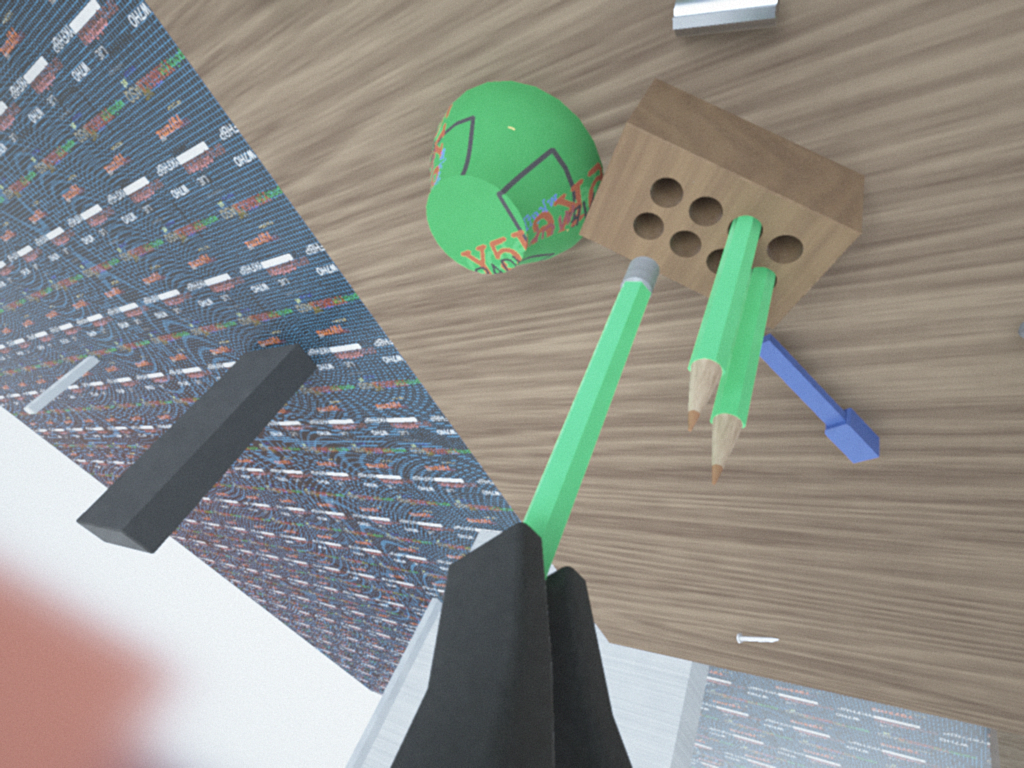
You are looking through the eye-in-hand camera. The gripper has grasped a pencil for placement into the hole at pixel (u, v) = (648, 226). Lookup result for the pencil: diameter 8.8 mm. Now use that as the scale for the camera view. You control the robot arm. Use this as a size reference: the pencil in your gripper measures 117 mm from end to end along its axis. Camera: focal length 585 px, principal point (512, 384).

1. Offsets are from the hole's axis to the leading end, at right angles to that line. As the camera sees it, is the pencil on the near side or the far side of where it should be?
the near side
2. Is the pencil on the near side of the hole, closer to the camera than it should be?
Yes
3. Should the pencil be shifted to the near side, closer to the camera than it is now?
No
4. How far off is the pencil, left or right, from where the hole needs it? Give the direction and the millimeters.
4.2 mm right
